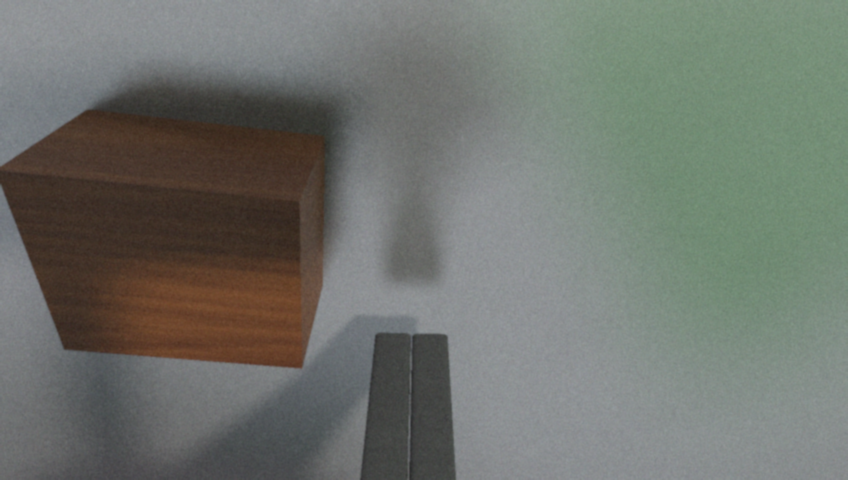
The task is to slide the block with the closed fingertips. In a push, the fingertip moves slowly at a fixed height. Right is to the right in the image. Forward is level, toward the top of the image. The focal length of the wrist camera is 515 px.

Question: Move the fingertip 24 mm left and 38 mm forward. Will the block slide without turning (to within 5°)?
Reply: No

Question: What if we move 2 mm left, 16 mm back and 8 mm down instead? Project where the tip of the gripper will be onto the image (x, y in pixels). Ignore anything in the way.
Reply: (404, 371)
